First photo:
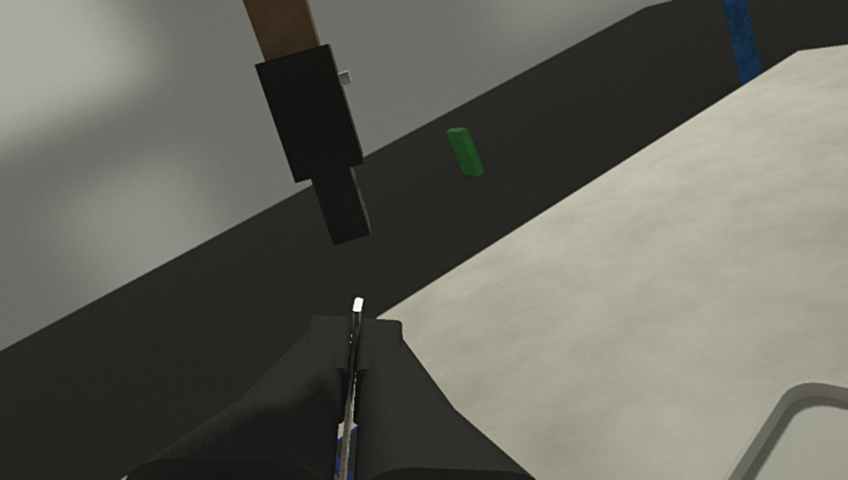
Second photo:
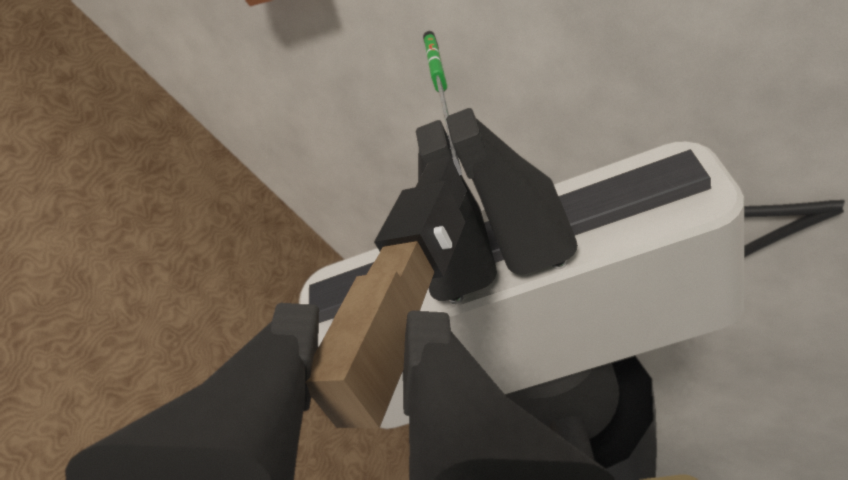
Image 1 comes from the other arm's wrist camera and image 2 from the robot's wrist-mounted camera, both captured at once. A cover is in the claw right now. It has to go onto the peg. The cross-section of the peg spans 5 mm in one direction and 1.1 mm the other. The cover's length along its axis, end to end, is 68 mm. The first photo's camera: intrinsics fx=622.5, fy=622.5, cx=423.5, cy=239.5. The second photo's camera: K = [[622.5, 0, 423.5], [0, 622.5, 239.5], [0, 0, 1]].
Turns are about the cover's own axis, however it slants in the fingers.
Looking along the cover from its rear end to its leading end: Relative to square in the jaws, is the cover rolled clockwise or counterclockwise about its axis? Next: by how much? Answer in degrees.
Counterclockwise, 32°
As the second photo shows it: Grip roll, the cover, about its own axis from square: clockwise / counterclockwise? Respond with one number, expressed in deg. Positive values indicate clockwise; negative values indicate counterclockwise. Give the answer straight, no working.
-32
